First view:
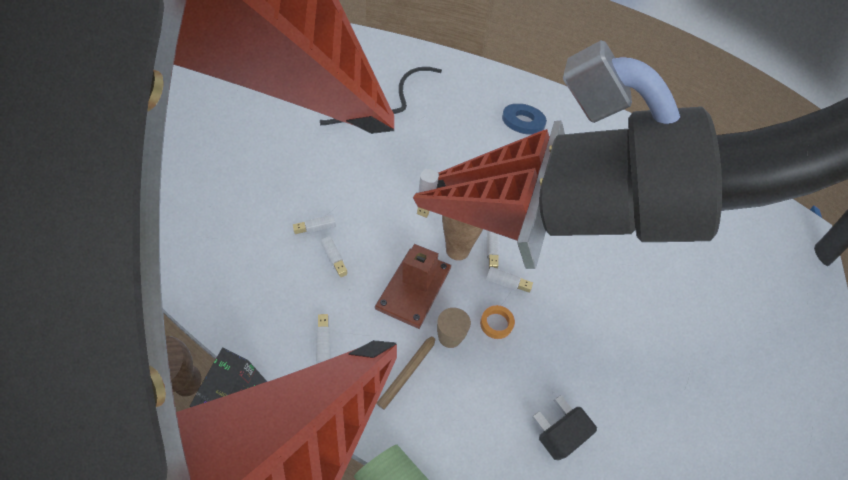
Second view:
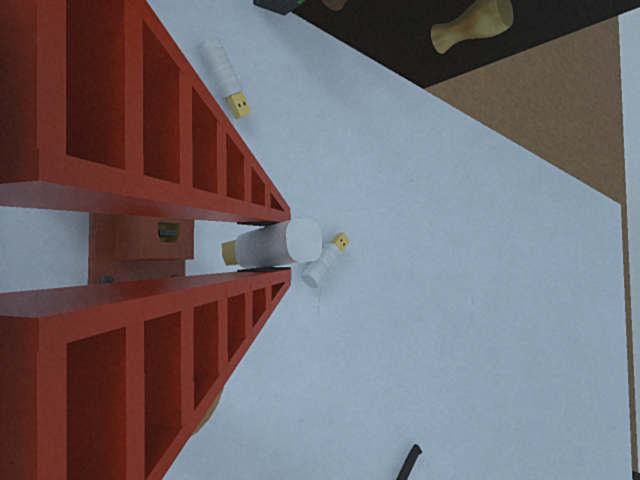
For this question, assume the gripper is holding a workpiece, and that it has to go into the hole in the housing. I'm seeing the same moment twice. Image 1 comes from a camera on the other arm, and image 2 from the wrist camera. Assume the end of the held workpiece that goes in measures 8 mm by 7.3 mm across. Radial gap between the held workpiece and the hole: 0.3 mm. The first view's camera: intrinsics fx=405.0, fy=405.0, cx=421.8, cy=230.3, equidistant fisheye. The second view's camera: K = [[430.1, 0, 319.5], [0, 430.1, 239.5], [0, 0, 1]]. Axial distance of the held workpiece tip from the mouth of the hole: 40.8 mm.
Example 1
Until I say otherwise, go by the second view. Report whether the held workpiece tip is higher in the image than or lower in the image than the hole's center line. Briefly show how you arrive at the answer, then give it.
Leading end at [233, 254], hole at [168, 232]
Gap along the axis ≈ 40.8 mm
Pushed straight in, it lands at [179, 258]
Its miss has a component of 26.8 px down in the image
Scale that way ≈ 2.53 px/mm
Offset = 26.8 / 2.53 = 10.6 mm
So: lower

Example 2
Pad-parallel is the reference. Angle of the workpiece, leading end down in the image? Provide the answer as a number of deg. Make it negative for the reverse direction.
6

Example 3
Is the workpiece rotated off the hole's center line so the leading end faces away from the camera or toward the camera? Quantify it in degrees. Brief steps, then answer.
If it were straight, the workpiece would be seen about 31° from end-on
It's seen about 27° from end-on
Its rear end leans 31 - 27 = 4° toward the camera, so its leading end points away from the camera
So: away, 4°

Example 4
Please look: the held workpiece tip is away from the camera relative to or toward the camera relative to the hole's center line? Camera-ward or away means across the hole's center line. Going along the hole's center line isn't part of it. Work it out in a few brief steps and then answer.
The second view: leading end at [233, 254], hole at [168, 232]
The first view: leading end at [423, 212], hole at [420, 257]
Let g be the gap along the axis, d the offset away from the second view's camera, and s the offset downward in the second view
s ≈ 10.6 mm
In the second view it looks 18.2 mm out along the axis: 0.39 g + 0.92 d - 0.07 s = 18.2
In the first view it looks 32.6 mm out along the axis: 0.58 g + 0.18 d + 0.8 s = 32.6
Solving: g = 40.5 mm, d = 3.4 mm
So: away
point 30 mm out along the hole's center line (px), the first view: [422, 233]
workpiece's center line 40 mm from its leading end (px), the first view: [429, 175]
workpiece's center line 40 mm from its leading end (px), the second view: [304, 240]
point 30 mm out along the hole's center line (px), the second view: [204, 225]
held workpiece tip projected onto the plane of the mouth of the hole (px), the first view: [420, 246]

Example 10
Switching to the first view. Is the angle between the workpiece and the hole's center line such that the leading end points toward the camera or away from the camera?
away

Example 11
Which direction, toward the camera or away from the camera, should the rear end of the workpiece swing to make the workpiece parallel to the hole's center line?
away
